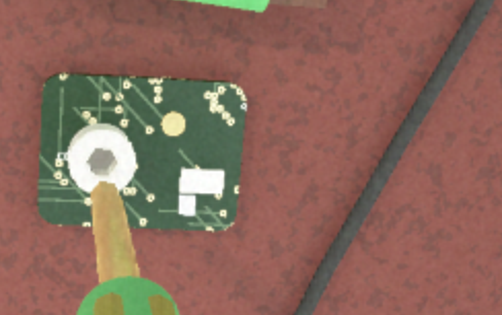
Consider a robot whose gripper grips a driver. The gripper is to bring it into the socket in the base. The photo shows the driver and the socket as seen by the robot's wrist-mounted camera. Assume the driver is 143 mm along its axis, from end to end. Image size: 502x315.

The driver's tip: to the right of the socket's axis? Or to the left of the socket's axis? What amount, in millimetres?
Left, 0.6 mm

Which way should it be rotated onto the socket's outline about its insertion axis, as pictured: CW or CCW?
CCW

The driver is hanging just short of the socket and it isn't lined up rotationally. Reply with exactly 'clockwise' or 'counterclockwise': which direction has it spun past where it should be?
clockwise

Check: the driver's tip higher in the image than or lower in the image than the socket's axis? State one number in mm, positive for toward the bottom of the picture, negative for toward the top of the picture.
+1.5

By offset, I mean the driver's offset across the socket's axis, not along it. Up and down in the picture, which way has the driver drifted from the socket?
Down

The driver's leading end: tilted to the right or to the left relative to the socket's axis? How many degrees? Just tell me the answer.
Right, 1°
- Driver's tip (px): (105, 194)
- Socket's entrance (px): (102, 162)
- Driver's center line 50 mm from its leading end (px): (118, 273)
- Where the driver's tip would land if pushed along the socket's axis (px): (99, 169)
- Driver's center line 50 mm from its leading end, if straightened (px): (123, 274)
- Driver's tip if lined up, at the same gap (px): (108, 187)
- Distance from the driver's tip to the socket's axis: 1.6 mm
